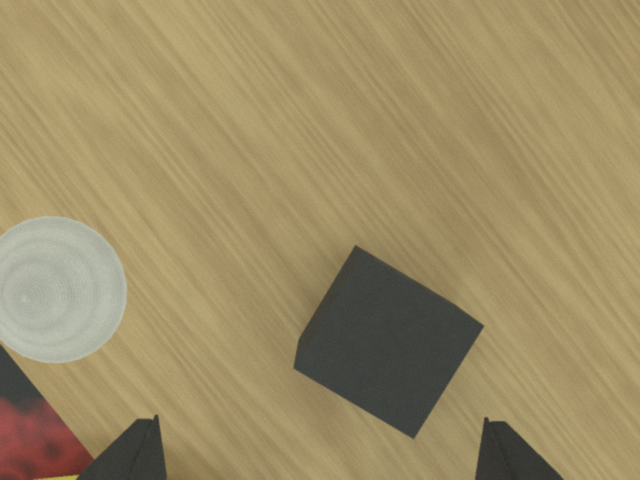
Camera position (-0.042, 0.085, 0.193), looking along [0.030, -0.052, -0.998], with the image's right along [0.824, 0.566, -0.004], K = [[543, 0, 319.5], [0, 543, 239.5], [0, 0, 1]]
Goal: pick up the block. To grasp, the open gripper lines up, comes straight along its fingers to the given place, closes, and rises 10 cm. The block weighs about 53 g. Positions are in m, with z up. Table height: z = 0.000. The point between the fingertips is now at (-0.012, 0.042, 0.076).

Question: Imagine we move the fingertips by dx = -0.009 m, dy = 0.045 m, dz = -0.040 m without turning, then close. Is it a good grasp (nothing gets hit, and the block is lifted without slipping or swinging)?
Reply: No

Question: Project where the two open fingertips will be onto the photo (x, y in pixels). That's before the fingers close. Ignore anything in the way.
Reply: (264, 243) and (506, 245)
